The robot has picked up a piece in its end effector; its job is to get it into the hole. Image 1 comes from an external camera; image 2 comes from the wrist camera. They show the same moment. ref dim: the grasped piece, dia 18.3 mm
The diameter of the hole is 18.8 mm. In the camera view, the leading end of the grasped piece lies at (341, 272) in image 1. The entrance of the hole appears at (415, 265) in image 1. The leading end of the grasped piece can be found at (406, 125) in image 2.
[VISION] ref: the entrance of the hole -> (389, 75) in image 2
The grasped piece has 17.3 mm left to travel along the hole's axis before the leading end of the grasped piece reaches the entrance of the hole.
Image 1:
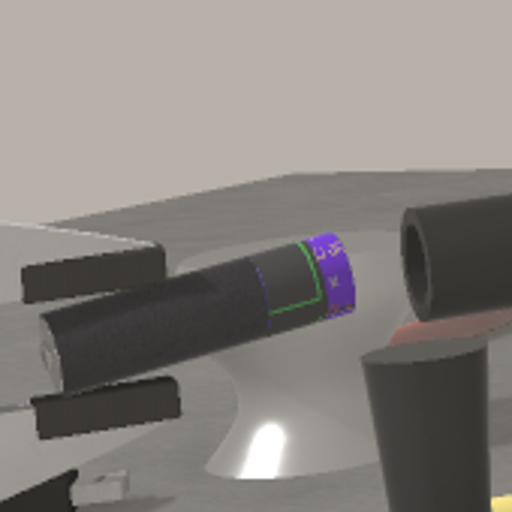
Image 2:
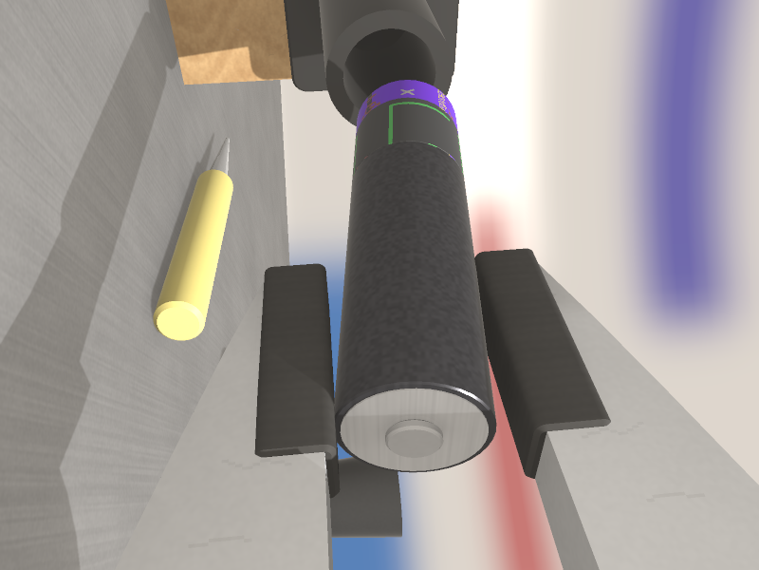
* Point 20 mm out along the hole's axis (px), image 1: (327, 278)
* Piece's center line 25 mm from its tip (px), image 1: (232, 303)
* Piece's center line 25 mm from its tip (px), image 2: (408, 209)
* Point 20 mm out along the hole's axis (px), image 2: (402, 120)
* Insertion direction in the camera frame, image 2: [-0.10, -0.64, 0.76]
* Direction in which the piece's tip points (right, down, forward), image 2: [0.02, -0.70, 0.71]
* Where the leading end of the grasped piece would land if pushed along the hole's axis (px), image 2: (395, 86)
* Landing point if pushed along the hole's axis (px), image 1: (417, 260)
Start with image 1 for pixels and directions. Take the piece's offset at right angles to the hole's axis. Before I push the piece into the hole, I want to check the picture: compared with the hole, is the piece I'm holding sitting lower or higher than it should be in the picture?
higher
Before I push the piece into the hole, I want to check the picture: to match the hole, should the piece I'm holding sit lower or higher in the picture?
lower
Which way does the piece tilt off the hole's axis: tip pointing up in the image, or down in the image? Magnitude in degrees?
Up, 7.2°
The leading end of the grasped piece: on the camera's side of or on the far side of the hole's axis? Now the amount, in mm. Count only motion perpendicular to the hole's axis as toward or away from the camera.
Camera's side, 2.4 mm
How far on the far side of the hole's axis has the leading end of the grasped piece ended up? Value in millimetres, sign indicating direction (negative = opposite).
-2.4
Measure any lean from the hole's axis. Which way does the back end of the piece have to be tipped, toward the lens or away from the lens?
Away from the lens
